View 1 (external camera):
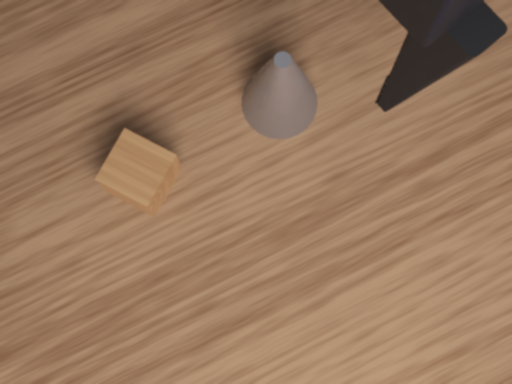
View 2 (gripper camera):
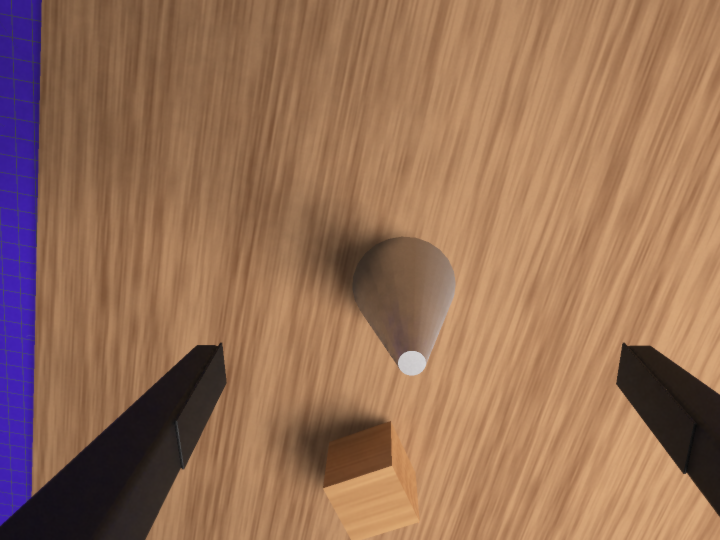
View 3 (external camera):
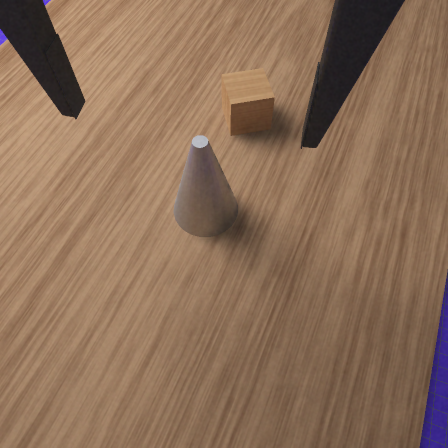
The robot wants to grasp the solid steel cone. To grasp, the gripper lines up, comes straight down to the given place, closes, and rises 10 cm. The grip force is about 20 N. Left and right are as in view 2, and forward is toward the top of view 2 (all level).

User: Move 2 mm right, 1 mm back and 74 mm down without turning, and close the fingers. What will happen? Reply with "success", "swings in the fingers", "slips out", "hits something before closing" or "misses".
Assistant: slips out

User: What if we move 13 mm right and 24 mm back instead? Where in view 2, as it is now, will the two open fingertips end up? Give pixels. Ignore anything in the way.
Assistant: (275, 438) and (652, 440)

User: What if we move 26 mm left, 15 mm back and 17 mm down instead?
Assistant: (159, 377) and (502, 378)

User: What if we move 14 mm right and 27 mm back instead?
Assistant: (280, 445) and (654, 447)

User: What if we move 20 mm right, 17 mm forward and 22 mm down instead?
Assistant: (305, 275) and (666, 273)
